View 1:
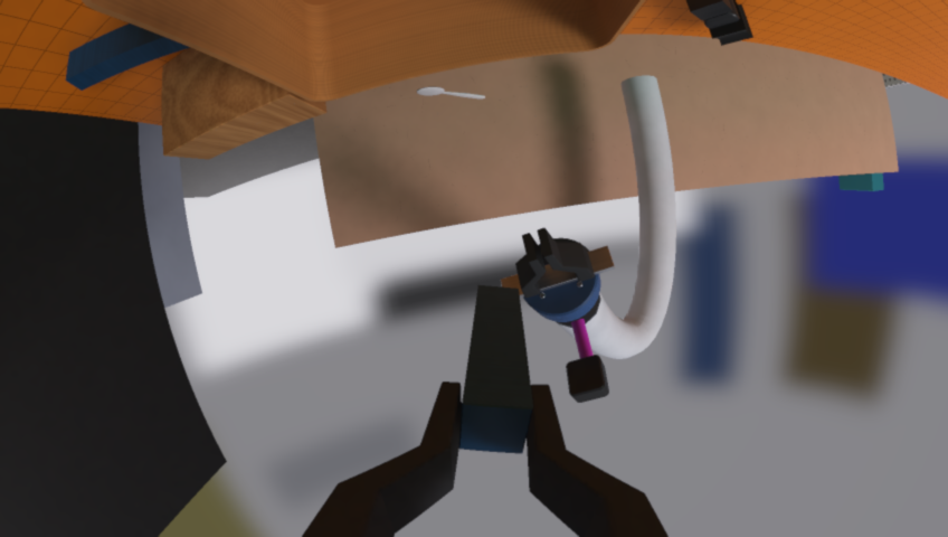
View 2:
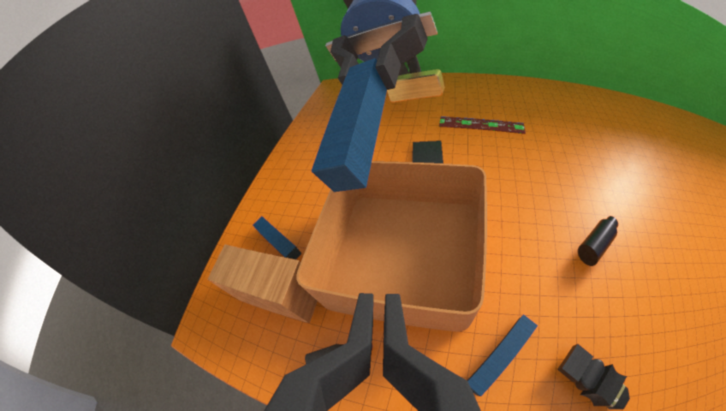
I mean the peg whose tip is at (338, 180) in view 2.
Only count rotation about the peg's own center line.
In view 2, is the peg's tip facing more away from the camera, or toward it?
toward
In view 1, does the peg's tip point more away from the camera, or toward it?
away
